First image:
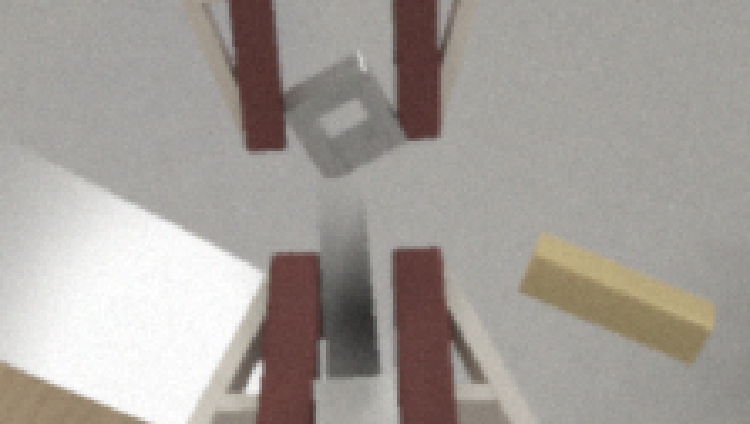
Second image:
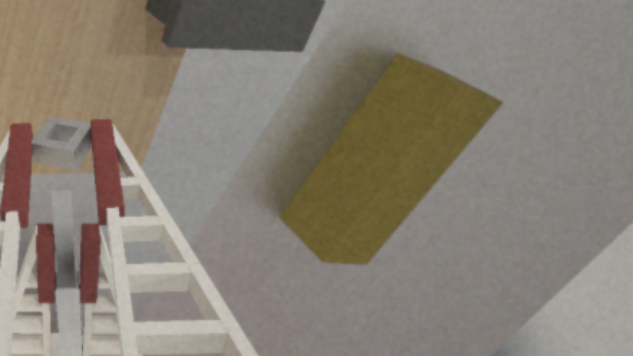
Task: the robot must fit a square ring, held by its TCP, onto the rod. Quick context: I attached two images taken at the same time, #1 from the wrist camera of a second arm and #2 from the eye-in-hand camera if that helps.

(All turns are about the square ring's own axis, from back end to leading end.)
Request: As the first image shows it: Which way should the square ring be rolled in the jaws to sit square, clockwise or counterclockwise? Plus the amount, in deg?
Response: Clockwise, 25°
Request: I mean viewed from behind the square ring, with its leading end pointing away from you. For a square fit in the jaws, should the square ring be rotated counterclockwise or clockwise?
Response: Counterclockwise
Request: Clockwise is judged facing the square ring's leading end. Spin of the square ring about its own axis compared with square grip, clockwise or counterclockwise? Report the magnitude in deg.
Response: Counterclockwise, 25°
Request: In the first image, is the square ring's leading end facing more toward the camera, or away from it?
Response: Toward
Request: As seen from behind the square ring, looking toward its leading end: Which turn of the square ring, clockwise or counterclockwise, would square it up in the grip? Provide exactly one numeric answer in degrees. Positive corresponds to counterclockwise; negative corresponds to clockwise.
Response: 25
